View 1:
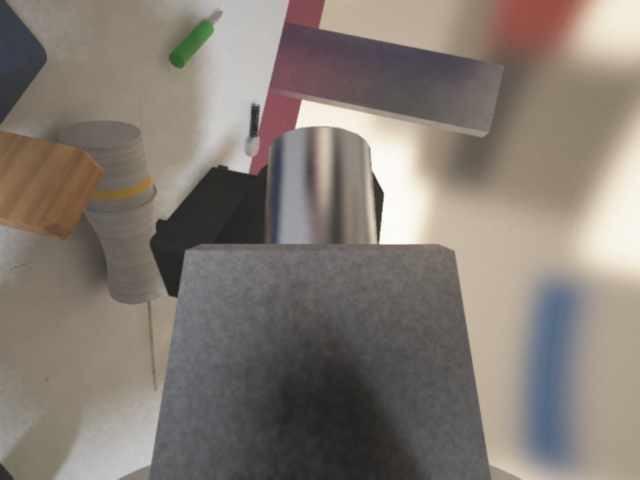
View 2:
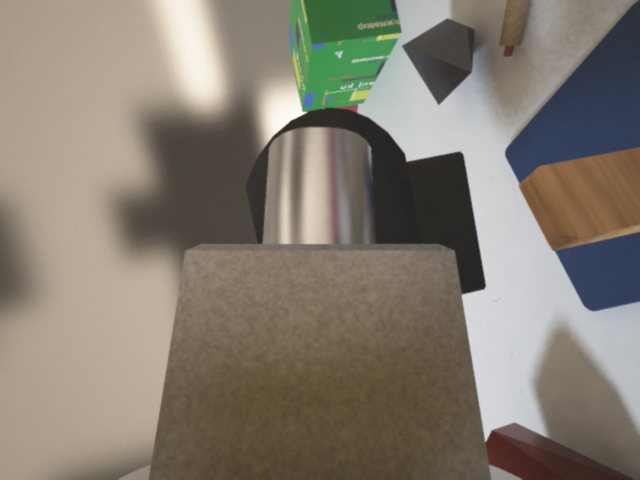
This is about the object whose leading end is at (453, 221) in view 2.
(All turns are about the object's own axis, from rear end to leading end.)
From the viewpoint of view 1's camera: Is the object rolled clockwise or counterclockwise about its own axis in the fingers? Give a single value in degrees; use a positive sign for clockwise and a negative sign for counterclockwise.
25.0
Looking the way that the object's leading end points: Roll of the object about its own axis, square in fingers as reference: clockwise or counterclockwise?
Clockwise
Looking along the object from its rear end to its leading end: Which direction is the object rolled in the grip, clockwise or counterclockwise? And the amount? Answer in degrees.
25.0° clockwise
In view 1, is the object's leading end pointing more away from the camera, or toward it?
Away
